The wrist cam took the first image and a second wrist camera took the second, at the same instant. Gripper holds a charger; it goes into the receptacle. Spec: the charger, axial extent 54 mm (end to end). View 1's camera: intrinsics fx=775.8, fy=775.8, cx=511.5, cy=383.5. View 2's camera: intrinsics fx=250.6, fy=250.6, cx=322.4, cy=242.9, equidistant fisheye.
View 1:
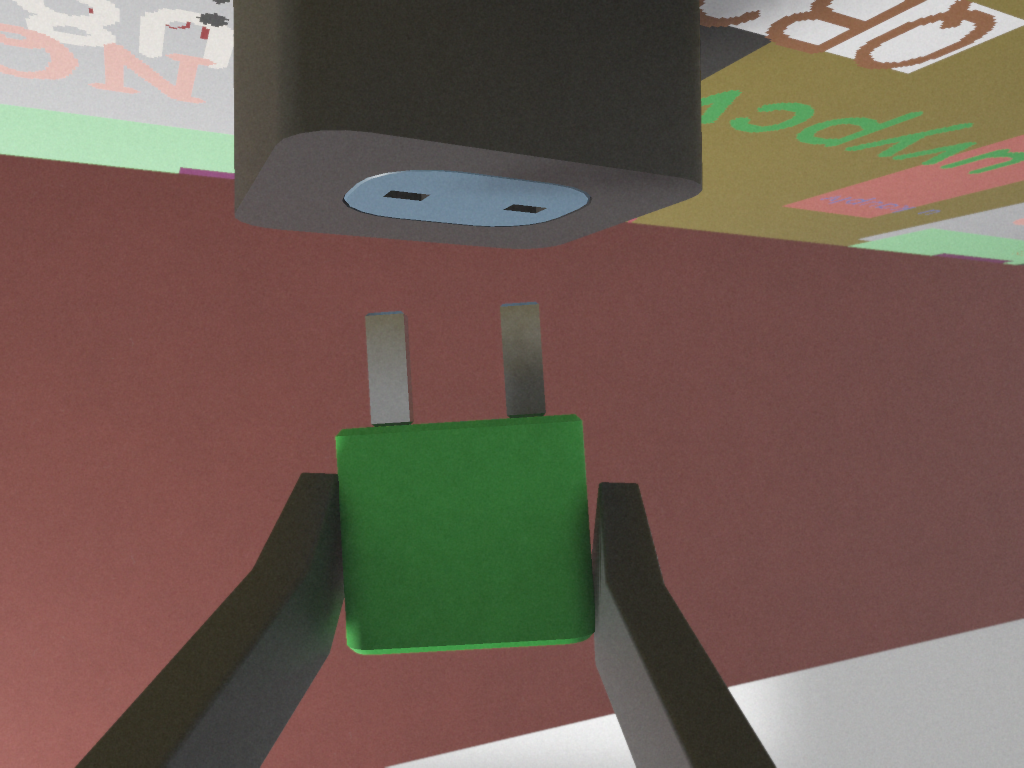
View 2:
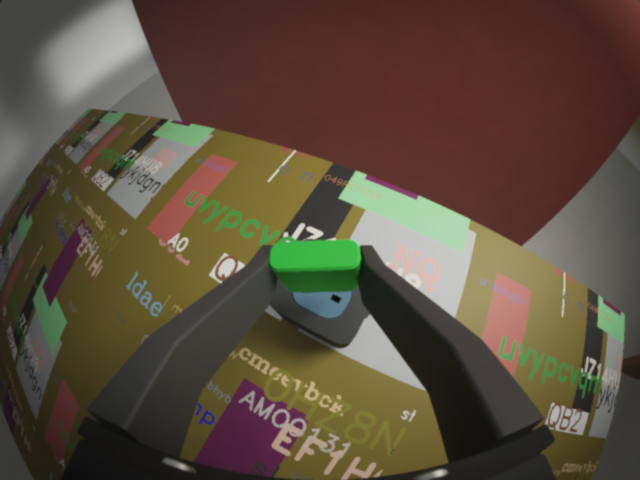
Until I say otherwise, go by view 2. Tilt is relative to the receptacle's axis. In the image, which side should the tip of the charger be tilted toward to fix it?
Left

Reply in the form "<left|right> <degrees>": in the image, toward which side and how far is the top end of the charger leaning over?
left 3

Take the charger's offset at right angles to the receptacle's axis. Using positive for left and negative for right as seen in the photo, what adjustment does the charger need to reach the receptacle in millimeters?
+1.7 mm

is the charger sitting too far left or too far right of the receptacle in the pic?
too far right

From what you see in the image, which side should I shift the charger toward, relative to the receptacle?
The left

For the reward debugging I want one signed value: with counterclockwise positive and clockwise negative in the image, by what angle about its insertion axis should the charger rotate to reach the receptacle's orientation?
-29°

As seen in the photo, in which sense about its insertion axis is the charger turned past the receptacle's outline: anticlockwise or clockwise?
anticlockwise

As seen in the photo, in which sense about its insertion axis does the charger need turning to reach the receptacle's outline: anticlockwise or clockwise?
clockwise

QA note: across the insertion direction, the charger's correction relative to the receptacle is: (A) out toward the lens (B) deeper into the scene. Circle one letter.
B
